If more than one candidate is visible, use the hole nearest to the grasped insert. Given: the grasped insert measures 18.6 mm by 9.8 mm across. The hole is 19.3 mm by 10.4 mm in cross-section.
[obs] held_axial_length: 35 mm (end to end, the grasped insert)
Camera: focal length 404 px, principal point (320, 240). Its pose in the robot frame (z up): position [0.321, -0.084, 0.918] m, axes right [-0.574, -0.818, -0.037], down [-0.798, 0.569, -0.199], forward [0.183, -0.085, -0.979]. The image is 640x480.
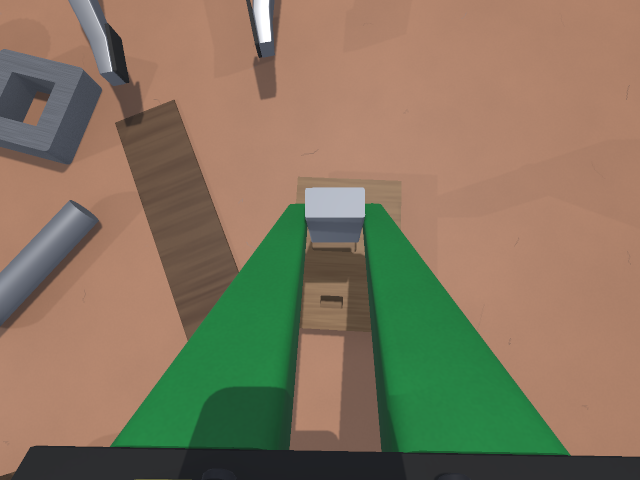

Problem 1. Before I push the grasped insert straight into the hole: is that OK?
No. Twist the grasped insert 2.9 degrees clockwise, as seen from its back end. Then guide it straight in.

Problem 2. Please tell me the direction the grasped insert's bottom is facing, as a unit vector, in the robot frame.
[-0.03, 0.02, -1.00]

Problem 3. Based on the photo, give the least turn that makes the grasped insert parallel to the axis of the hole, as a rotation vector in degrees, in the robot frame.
[-1, -1, 0]

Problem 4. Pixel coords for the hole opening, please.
(334, 239)

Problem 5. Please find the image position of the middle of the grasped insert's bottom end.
(335, 230)

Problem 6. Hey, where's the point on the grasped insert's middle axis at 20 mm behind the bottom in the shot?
(335, 215)

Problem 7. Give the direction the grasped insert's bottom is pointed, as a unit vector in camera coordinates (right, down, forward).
[0.04, 0.23, 0.97]

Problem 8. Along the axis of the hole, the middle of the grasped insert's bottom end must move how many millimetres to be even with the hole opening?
Can't tell exactly when looking along the axis: probably 7 to 26 mm. A look from the side would settle it.

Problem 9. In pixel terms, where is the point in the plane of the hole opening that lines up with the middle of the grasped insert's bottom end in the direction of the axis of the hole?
(335, 239)

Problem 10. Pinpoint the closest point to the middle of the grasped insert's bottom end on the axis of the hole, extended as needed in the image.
(334, 230)
